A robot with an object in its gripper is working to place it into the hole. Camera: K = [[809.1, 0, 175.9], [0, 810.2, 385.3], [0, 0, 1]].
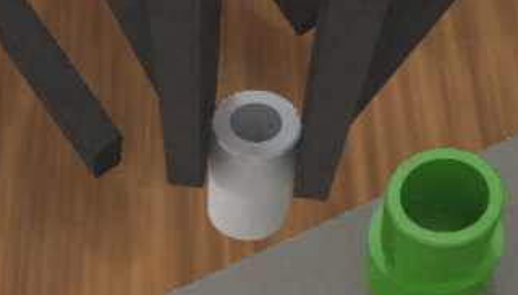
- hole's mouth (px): [444, 195]
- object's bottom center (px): [247, 207]
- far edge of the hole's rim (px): [443, 158]
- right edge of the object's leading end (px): [287, 210]
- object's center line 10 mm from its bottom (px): [251, 164]
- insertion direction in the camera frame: [0.17, 0.35, 0.92]
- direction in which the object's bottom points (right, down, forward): [0.01, 0.43, 0.90]
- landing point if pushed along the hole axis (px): [248, 211]
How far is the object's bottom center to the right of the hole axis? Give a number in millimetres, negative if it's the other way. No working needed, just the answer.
-30
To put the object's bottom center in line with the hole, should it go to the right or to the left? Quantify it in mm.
right, 30 mm
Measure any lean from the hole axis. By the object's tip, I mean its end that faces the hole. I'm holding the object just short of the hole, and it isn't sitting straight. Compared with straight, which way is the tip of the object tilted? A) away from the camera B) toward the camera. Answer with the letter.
B
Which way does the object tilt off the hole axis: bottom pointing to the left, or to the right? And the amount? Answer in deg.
left, 9°
